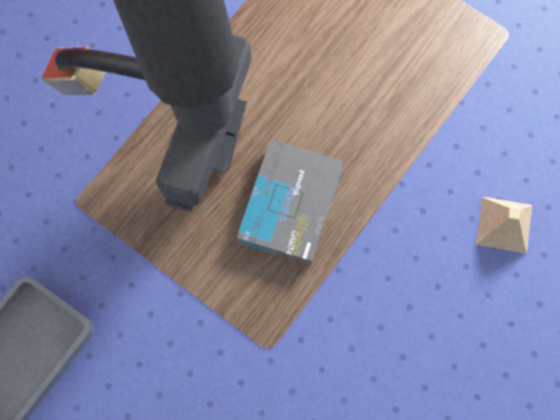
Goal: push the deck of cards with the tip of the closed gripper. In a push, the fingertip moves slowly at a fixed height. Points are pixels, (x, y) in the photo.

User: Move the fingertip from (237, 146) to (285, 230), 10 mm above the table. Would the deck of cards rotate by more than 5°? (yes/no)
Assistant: yes
